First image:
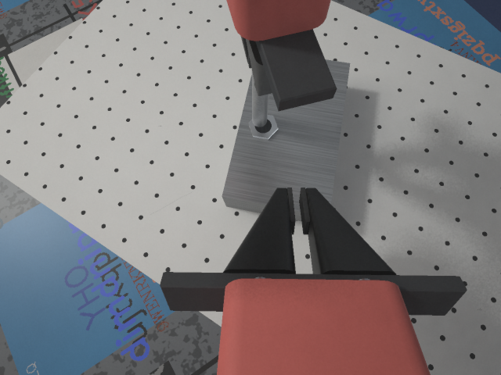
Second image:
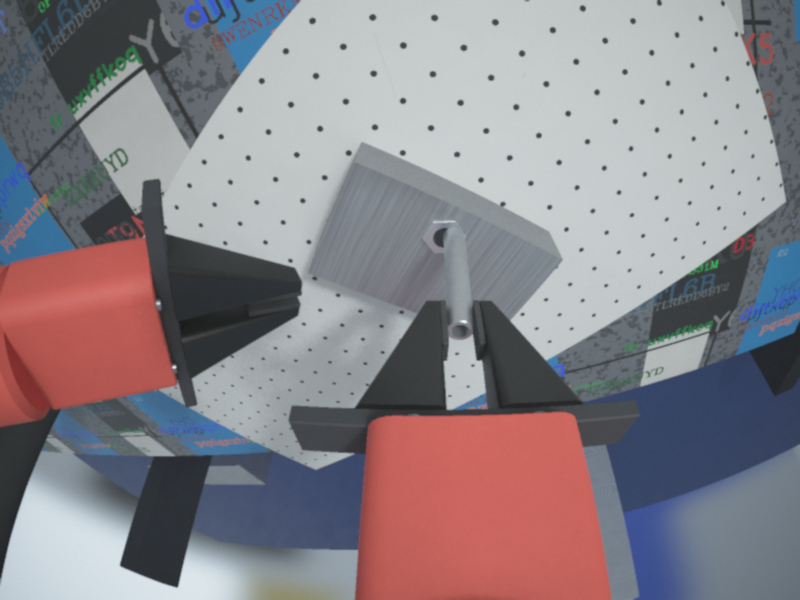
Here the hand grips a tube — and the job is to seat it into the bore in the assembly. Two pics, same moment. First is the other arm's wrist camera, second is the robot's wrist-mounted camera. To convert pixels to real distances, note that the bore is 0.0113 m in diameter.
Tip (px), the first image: (259, 120)
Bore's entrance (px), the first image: (263, 125)
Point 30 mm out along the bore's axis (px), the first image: (263, 100)
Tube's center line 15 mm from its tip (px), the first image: (260, 109)
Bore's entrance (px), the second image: (444, 238)
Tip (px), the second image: (454, 236)
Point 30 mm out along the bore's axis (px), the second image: (449, 276)
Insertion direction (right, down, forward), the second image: [0.03, -0.66, 0.75]
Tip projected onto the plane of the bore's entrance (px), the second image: (454, 235)
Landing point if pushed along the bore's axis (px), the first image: (259, 120)
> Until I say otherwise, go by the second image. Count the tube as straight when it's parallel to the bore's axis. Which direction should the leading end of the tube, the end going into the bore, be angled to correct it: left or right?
left
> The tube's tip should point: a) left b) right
a
